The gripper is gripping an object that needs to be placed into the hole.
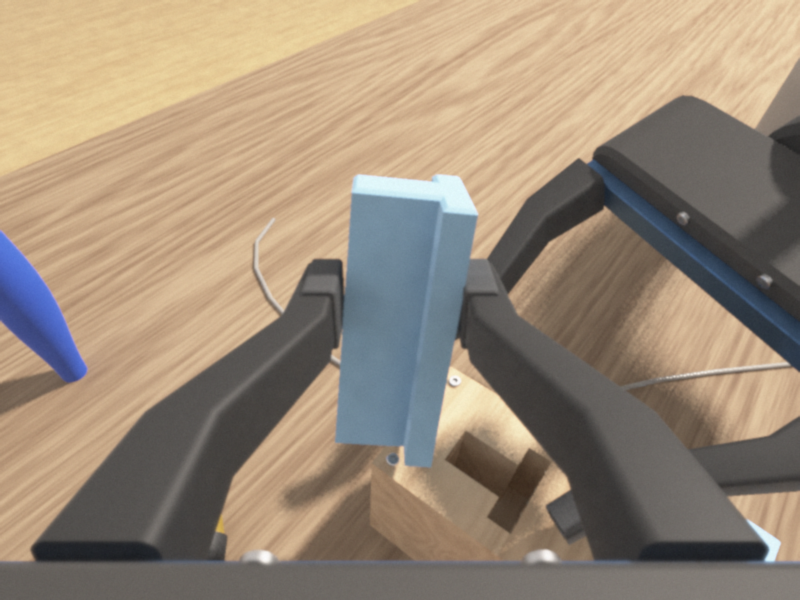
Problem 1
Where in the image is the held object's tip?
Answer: (381, 433)

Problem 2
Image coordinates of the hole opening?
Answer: (492, 469)

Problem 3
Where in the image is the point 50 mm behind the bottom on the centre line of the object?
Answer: (397, 304)

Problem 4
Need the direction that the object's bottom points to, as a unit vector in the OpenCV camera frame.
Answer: [-0.11, 0.88, 0.47]

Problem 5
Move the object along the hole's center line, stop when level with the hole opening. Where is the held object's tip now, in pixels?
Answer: (380, 452)

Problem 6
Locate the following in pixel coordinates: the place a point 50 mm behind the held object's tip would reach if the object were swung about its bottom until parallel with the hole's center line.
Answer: (386, 344)

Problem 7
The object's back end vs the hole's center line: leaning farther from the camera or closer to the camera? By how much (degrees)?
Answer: farther, 20°

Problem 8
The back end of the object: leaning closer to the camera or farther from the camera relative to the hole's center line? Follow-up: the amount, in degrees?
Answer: farther, 20°

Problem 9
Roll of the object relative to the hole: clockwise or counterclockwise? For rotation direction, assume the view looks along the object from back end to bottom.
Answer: counterclockwise

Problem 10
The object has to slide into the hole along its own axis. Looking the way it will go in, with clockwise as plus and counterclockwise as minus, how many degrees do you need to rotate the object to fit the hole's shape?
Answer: +37°
